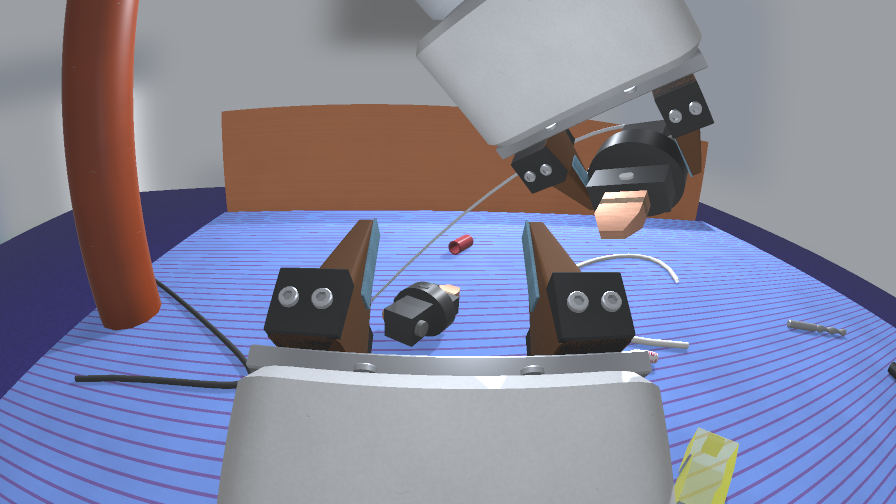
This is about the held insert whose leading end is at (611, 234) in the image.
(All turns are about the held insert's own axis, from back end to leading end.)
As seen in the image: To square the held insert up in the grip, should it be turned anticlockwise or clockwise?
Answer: Anticlockwise
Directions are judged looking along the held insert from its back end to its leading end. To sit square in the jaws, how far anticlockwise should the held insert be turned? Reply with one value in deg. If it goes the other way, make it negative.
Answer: -11
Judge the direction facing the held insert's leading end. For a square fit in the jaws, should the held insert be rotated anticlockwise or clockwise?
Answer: Anticlockwise
